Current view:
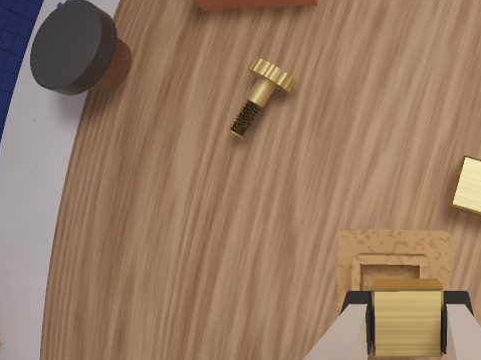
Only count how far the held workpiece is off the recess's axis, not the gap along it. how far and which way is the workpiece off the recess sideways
7.8 mm right
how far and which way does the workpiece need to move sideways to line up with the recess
7.8 mm left
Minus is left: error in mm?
7.8 mm
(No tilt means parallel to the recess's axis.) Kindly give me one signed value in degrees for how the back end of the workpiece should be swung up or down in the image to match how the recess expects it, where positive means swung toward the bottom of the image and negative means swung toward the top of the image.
-2°
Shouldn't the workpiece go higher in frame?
Yes
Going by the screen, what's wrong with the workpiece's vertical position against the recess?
It's low
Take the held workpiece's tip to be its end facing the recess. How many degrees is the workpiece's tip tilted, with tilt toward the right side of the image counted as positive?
-2°
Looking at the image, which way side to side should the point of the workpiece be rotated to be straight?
Right
